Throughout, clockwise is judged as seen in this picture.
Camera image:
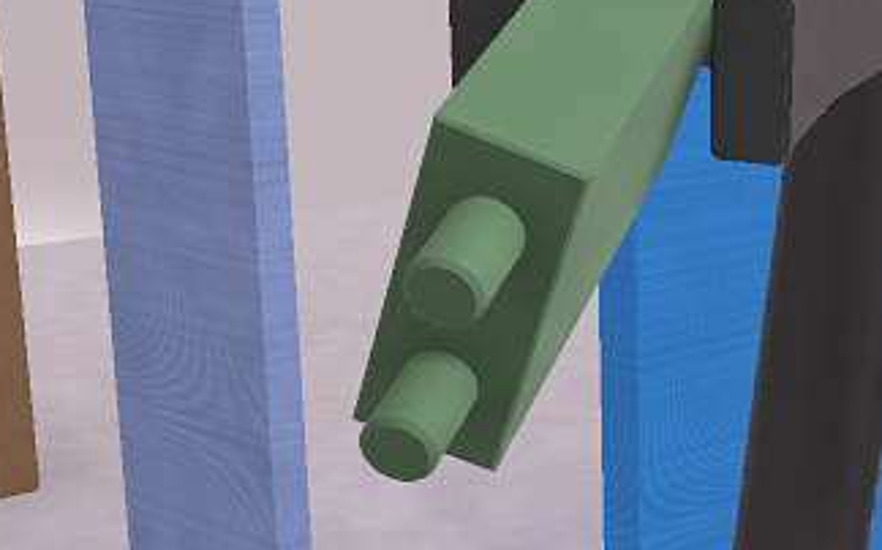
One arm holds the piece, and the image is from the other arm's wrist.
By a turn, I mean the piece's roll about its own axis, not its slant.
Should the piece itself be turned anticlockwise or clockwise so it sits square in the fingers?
Anticlockwise
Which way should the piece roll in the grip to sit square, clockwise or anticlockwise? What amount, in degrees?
18.7 degrees anticlockwise
